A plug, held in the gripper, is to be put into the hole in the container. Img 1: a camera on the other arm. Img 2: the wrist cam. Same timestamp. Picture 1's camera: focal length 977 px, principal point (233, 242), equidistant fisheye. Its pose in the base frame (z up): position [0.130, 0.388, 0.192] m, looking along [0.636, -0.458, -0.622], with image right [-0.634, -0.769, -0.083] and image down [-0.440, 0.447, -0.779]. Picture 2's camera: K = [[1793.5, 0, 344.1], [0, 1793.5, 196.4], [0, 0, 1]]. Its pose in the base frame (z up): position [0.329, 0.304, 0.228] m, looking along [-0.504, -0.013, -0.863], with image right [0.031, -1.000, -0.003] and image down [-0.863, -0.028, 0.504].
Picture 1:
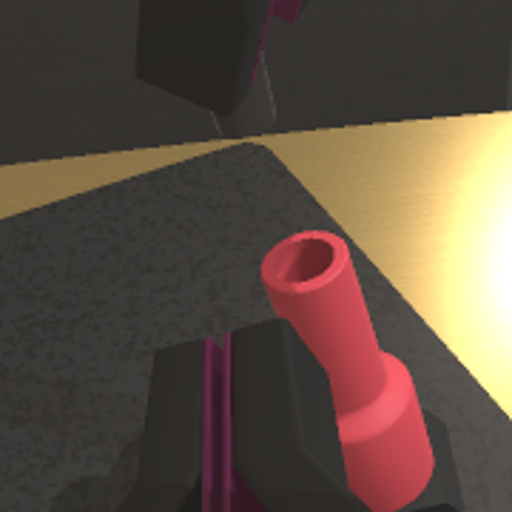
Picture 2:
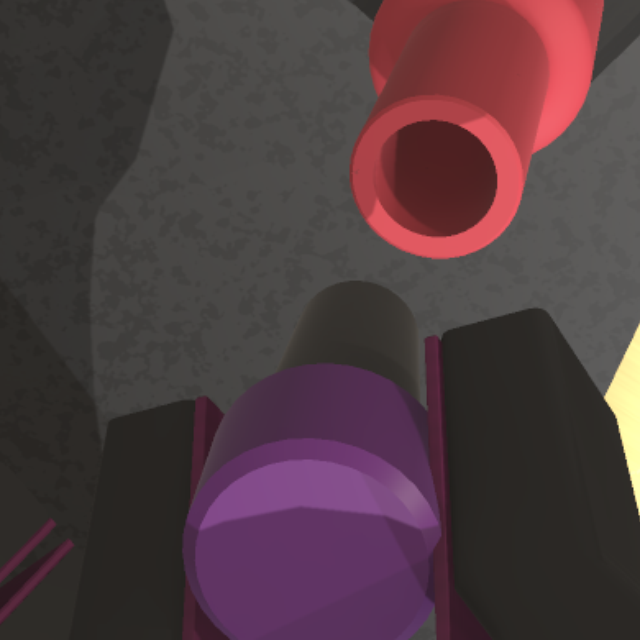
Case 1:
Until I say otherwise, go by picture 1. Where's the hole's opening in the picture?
(303, 260)

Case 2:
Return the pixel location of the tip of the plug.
(247, 123)

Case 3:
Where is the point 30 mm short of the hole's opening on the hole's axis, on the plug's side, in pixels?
(257, 135)

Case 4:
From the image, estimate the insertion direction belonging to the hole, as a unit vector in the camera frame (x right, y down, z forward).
[0.31, 0.74, 0.60]

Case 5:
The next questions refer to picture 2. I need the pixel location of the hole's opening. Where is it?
(434, 179)

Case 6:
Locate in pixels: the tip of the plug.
(357, 337)

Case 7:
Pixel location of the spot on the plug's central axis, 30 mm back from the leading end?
(321, 515)

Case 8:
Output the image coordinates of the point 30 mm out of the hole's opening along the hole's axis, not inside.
(388, 303)

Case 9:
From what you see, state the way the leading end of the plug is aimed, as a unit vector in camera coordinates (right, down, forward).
[0.09, -0.33, 0.94]

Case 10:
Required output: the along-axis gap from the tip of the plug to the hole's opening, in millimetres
34.2 mm

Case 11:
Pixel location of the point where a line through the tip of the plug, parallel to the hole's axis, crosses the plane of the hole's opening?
(415, 190)

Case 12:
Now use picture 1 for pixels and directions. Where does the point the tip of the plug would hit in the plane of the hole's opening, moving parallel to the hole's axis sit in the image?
(301, 268)

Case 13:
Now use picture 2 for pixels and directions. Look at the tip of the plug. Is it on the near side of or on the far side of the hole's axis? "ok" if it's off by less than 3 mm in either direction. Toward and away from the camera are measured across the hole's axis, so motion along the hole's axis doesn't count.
ok

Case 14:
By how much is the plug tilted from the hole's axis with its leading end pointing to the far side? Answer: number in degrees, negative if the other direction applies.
4

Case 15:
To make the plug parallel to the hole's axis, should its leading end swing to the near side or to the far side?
Near side

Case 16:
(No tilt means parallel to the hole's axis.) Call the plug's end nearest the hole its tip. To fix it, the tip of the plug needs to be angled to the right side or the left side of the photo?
It needs to be angled to the right side.

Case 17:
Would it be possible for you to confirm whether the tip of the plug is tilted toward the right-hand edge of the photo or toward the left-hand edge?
It is tilted toward the left-hand edge.

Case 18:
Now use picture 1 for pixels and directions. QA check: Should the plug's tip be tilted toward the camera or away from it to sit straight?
The tip should be tilted 5° away from the camera.

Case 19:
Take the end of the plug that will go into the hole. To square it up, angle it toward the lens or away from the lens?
Away from the lens
